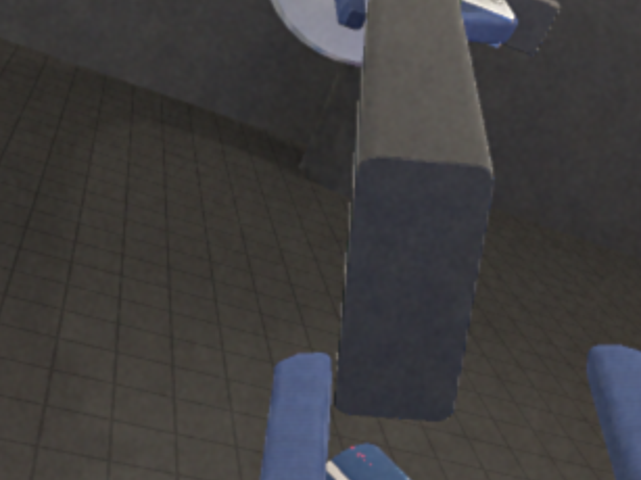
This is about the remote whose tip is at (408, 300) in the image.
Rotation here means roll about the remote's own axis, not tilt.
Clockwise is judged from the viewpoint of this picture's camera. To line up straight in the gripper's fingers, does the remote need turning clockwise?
yes
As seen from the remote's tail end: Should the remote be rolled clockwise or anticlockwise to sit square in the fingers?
anticlockwise
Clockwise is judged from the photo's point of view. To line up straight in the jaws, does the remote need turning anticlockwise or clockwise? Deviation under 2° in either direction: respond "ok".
clockwise
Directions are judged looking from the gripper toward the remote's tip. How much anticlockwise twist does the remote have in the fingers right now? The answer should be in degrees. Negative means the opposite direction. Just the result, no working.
-18
